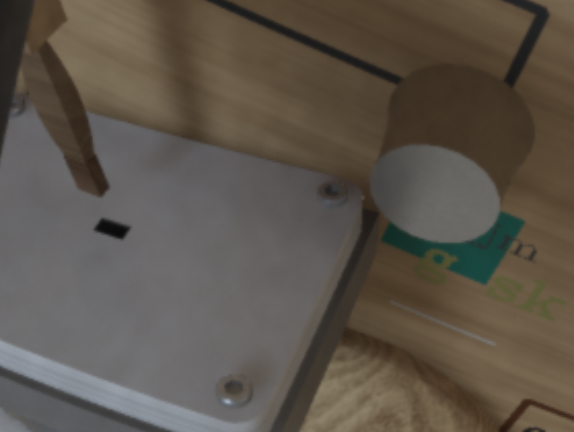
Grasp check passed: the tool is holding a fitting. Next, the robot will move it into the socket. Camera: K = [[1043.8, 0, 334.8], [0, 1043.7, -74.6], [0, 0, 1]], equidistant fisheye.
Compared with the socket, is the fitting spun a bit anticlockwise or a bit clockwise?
clockwise
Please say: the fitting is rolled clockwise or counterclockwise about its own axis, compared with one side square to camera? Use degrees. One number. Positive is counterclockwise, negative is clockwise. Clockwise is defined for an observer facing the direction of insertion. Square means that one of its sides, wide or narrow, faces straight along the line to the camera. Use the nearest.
35
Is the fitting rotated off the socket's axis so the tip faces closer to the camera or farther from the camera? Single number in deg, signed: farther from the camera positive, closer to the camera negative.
1
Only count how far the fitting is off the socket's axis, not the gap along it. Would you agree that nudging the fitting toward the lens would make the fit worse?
No
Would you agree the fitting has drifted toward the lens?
No
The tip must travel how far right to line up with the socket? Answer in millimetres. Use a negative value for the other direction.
1.9
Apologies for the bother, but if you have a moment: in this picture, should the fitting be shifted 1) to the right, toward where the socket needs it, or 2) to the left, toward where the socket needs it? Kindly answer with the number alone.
1
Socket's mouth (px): (112, 228)
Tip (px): (94, 188)
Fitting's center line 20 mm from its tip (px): (60, 109)
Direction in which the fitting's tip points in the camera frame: [0.14, 0.82, 0.56]
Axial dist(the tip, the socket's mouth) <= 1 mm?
No
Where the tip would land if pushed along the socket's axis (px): (100, 219)
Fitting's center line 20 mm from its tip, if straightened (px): (78, 104)
